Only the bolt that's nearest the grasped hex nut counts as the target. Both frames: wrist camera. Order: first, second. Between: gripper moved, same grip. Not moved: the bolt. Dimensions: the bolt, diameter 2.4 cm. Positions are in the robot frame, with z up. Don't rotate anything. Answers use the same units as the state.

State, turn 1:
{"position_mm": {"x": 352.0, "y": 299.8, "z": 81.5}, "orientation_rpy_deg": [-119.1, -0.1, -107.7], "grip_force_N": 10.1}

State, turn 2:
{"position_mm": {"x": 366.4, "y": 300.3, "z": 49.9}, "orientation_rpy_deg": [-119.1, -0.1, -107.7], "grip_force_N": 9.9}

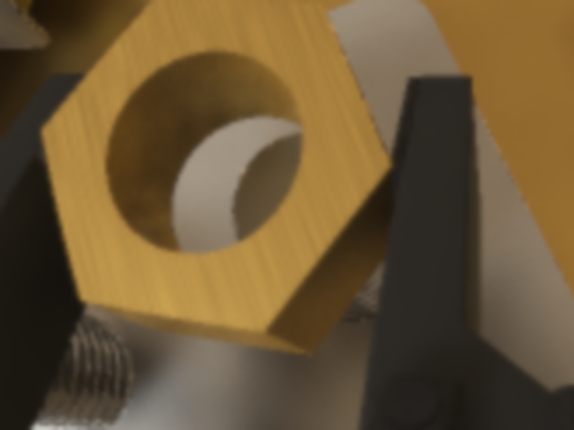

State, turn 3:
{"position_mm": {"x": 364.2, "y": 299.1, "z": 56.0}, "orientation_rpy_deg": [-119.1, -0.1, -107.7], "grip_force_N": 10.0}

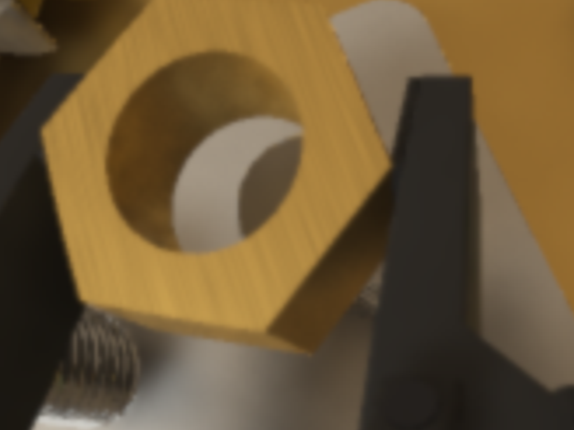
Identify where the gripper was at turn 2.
{"x": 366.4, "y": 300.3, "z": 49.9}
